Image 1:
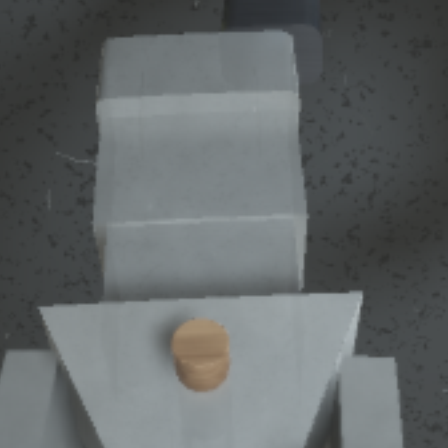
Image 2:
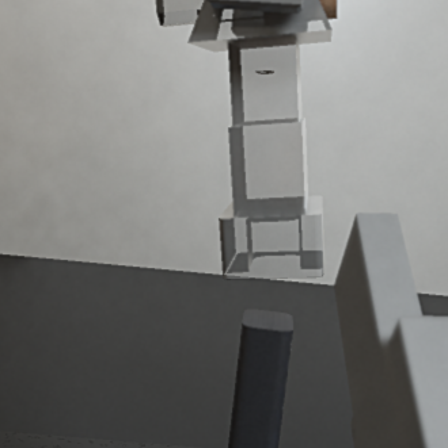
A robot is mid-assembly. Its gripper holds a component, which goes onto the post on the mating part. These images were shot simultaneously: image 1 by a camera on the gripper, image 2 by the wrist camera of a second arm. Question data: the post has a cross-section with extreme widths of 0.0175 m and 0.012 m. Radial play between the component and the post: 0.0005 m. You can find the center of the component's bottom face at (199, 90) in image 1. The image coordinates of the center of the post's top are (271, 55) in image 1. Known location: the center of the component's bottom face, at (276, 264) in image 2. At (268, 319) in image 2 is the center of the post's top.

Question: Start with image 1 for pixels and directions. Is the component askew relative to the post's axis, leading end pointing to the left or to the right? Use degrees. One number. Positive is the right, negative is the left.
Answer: -5
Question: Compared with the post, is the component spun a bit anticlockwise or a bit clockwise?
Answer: clockwise
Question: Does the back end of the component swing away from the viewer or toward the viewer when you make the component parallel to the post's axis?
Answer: Toward
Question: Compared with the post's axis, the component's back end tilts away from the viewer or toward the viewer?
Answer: Away
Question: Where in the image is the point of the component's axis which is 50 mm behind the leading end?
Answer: (204, 344)
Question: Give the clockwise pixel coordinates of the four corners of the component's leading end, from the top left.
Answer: (101, 37), (292, 29), (287, 140), (116, 147)
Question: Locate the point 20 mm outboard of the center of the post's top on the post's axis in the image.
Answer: (269, 117)
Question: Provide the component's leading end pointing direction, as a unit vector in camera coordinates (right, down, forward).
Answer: [-0.07, -0.87, 0.49]
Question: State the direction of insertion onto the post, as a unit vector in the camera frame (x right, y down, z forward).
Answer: [0.01, -0.78, 0.62]
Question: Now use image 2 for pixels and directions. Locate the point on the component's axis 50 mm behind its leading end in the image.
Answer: (266, 60)
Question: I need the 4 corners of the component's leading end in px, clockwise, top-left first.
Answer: (236, 252), (324, 249), (323, 277), (221, 280)
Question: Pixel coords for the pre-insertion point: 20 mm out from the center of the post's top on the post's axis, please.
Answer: (277, 238)
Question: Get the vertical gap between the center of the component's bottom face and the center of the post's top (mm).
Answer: 11.8 mm
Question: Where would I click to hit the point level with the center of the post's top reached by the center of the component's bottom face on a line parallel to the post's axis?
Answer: (271, 308)
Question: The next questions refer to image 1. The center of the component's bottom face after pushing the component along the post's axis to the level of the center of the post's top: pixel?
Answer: (204, 55)
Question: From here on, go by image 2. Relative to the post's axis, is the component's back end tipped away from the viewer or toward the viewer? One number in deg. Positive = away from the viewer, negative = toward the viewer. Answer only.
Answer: -4
